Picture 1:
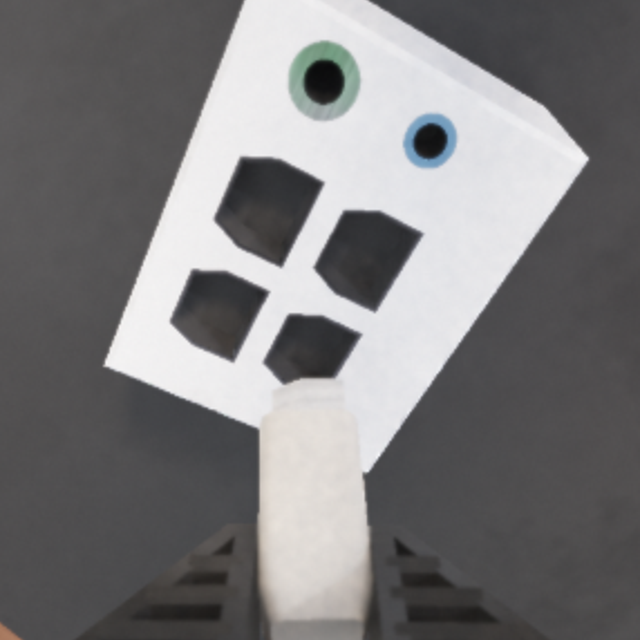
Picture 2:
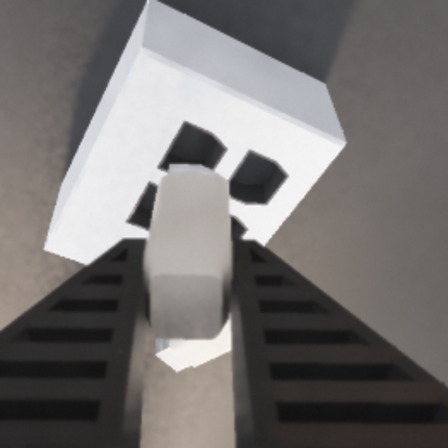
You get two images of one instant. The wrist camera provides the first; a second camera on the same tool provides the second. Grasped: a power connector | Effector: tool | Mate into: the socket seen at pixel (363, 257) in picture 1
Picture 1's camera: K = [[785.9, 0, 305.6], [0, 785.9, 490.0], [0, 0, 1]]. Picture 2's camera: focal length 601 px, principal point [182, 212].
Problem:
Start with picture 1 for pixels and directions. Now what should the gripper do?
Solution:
Swing the power connector's tail end 11° nearer to the camera, pivoting on its tip. Turn it 27° clockwise, as seen from its tail end. Move the power connector 11.9 mm to the right and 21.6 mm nearer to the camera. Then push it straight in.
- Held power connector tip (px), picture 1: [307, 409]
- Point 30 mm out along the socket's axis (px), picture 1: [372, 333]
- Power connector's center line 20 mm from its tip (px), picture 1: [310, 491]
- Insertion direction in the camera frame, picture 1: [0.01, -0.64, 0.77]
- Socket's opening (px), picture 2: [159, 211]
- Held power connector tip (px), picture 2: [194, 192]
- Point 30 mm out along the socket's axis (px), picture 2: [155, 281]
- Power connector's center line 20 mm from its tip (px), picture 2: [192, 230]
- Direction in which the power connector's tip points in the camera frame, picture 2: [0.05, -0.47, 0.88]
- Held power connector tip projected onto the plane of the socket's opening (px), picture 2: [194, 151]
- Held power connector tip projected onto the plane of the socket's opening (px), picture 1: [308, 359]

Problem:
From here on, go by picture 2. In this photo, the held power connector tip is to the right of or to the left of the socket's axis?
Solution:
Right

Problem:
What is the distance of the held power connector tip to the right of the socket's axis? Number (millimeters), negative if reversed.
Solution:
+9.9
